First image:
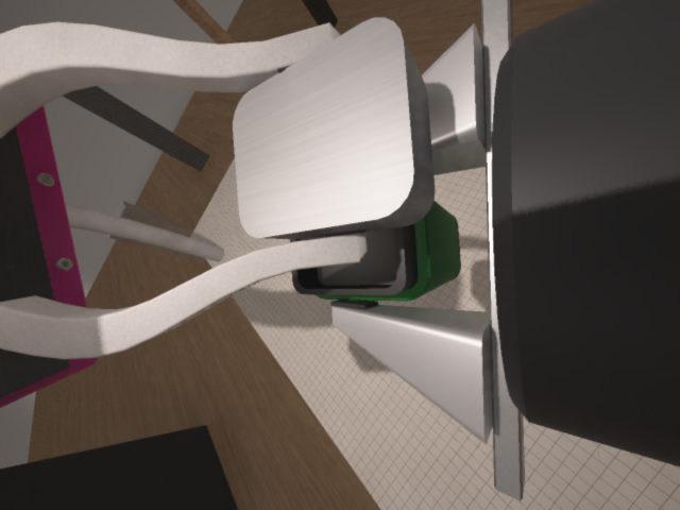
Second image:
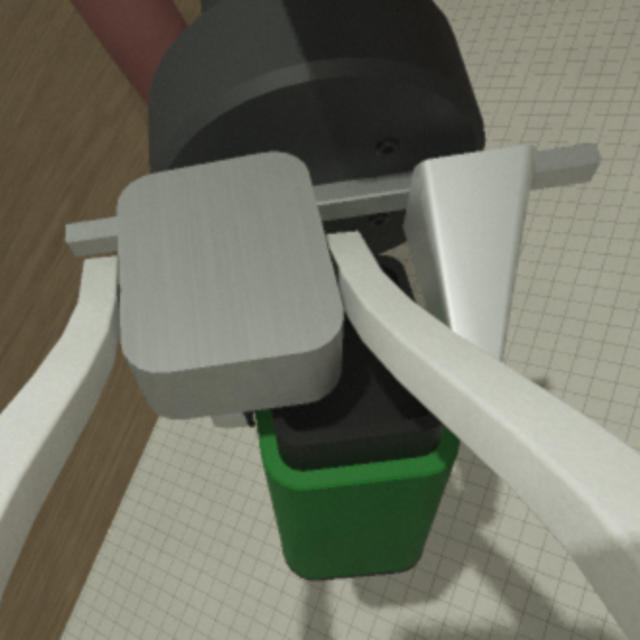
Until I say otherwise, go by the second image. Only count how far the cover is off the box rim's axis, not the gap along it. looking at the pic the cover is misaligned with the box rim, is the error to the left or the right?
to the left

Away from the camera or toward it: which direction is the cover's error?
Away from the camera.

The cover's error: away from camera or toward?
Away from the camera.

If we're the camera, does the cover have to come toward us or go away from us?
toward us
